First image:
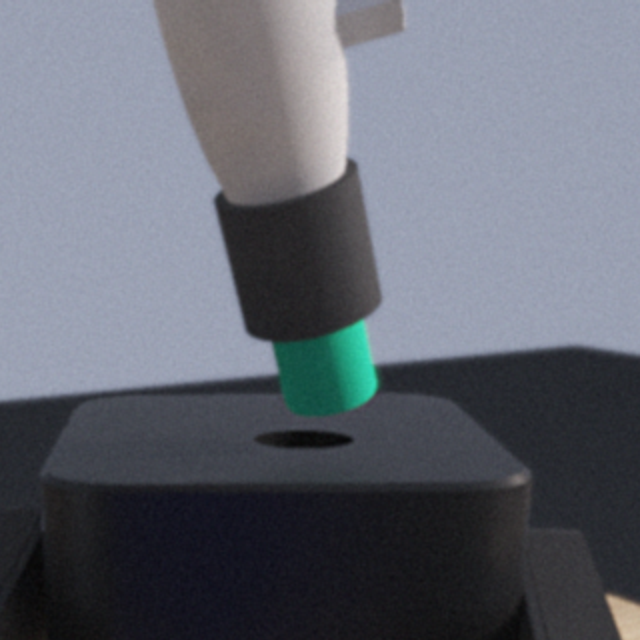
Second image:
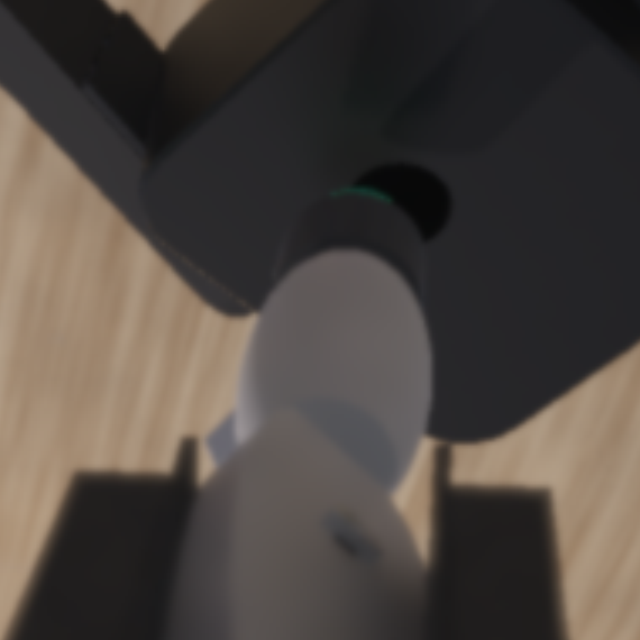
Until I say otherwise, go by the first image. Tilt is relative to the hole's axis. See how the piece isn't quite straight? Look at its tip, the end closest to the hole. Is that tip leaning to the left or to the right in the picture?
Right
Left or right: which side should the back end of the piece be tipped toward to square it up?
Right
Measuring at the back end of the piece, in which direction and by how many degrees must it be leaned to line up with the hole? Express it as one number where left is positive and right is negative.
-13°
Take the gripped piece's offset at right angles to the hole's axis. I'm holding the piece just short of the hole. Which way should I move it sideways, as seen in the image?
Left.
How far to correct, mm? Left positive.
2.0 mm
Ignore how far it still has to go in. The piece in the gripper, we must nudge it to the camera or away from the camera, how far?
Away from the camera, 2.2 mm.
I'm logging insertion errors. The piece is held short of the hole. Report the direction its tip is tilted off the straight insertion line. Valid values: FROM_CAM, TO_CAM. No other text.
FROM_CAM
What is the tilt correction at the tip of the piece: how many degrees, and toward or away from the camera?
16° toward the camera
